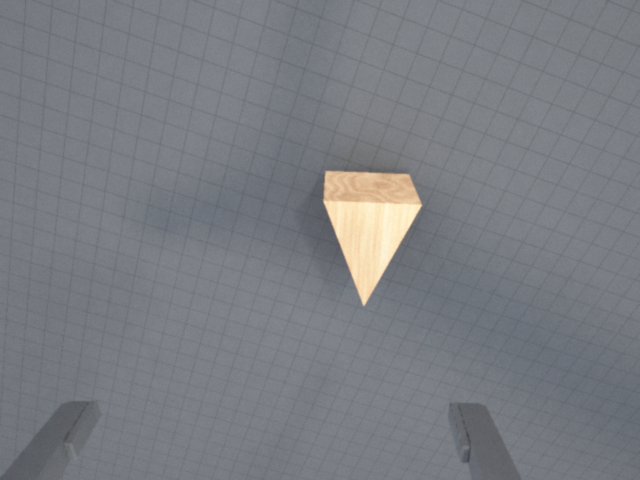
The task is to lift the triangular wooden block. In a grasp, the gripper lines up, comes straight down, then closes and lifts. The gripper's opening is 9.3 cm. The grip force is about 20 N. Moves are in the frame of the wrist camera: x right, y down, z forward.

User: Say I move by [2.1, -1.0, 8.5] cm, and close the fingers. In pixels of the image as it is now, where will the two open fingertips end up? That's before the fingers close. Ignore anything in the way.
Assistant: [234, 318] and [445, 318]

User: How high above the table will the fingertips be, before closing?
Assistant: 1.6 cm

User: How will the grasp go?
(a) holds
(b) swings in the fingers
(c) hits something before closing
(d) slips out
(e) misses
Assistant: e

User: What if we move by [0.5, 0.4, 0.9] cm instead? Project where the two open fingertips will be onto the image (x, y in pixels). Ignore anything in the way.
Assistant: [131, 408] and [456, 410]

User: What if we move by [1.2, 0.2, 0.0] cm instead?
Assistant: [144, 413] and [493, 415]

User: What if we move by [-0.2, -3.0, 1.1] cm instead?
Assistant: [110, 293] and [431, 292]
